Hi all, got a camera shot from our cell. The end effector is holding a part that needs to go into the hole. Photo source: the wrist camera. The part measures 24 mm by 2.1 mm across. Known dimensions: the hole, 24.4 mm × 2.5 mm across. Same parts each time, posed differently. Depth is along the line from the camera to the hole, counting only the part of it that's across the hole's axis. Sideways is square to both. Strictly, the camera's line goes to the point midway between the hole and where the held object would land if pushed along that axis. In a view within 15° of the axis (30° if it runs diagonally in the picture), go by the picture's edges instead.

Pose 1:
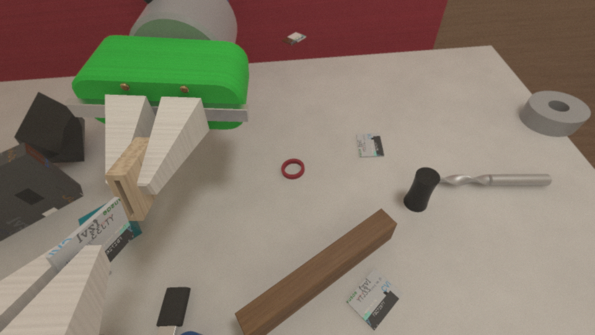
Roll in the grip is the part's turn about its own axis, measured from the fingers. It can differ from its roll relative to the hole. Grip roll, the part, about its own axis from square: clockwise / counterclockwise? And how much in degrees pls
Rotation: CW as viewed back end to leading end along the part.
0°
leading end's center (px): (125, 217)
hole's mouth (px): (125, 199)
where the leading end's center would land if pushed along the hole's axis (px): (135, 200)
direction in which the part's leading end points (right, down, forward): [0.16, -0.53, 0.83]

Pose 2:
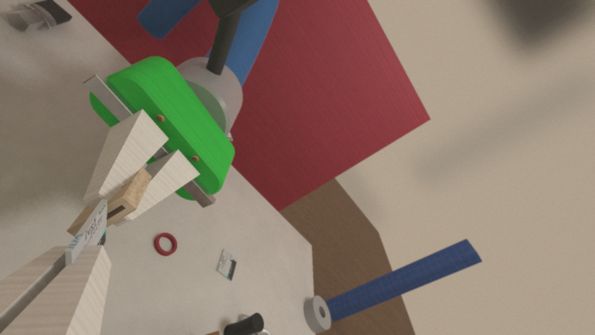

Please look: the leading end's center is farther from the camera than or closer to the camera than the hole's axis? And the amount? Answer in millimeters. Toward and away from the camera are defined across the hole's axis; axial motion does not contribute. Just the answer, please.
2.2 mm closer

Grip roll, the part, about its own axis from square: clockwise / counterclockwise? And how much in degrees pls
15° clockwise
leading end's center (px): (104, 220)
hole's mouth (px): (101, 220)
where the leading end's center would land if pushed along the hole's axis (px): (106, 217)
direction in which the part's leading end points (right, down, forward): [-0.25, -0.44, 0.86]
